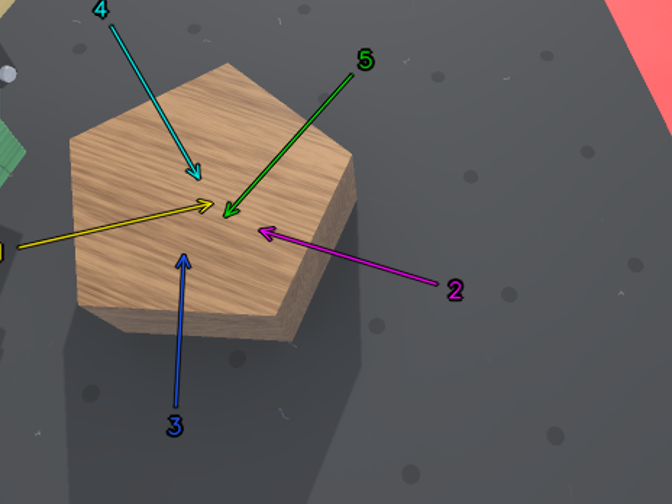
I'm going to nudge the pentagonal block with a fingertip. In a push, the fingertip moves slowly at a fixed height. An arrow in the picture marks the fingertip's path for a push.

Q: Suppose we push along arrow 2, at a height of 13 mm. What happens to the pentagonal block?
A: It slides along with almost no turn.
